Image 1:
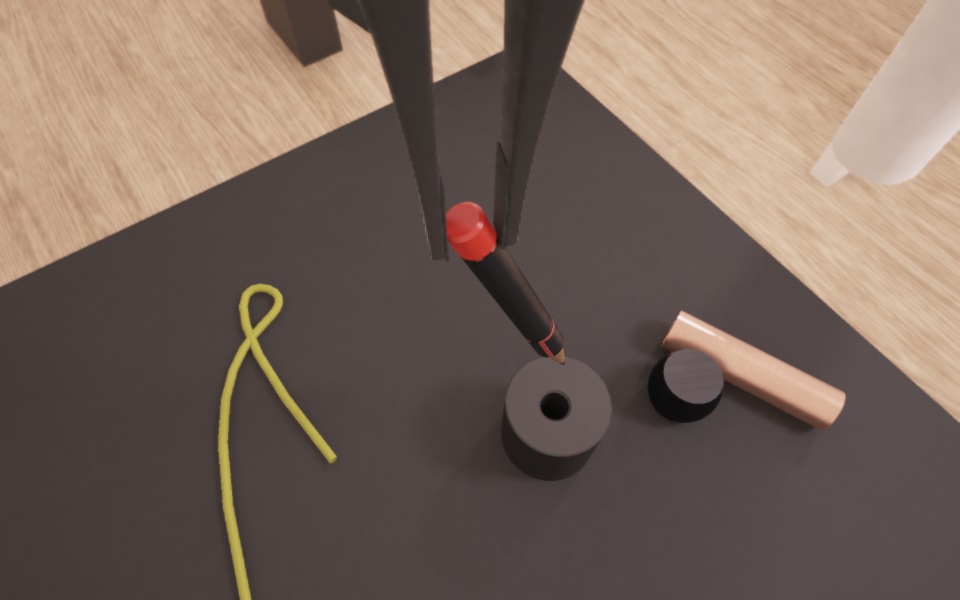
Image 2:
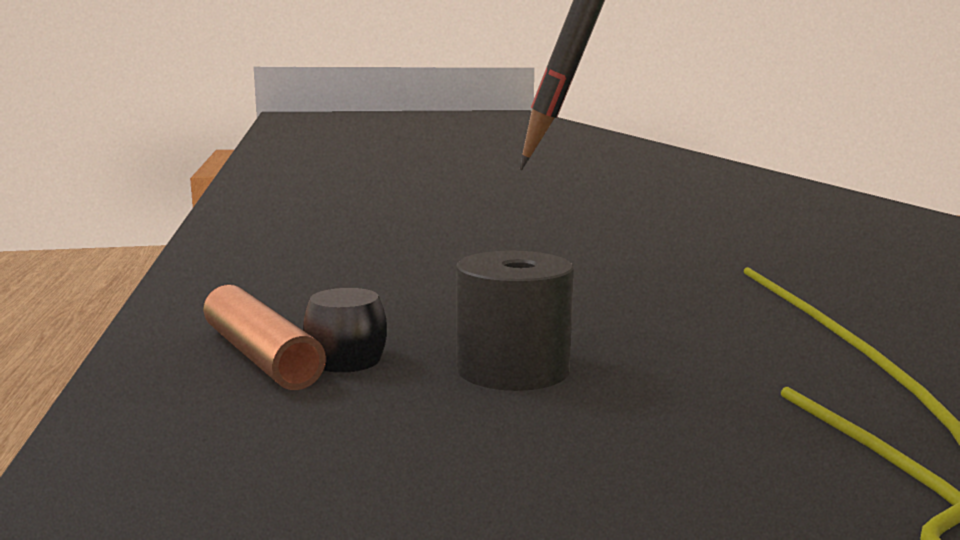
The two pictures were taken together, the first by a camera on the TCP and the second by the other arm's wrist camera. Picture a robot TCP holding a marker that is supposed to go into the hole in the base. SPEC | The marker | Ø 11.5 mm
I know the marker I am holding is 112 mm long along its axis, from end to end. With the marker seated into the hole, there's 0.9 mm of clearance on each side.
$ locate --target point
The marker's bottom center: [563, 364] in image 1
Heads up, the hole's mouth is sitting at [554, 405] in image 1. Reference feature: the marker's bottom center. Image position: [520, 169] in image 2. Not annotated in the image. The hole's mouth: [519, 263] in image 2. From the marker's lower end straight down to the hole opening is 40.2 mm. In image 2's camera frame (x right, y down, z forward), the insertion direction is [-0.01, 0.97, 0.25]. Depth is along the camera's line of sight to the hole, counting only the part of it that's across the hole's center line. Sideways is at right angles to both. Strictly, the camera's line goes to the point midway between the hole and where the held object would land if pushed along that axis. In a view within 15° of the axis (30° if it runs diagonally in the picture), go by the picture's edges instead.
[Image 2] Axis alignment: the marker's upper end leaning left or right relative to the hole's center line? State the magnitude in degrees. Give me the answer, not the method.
right, 21 degrees
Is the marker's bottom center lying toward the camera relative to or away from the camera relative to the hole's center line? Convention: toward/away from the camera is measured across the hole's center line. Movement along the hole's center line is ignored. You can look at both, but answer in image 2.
toward
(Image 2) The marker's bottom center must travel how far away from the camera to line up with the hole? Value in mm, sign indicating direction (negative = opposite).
3
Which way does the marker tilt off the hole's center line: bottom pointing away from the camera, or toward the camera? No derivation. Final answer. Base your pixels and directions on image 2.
away
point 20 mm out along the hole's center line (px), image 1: [560, 389]
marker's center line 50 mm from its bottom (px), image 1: [530, 316]
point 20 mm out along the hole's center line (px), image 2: [520, 217]
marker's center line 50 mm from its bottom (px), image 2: [568, 51]
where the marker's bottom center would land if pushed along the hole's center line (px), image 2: [518, 265]
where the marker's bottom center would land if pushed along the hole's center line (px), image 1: [552, 398]
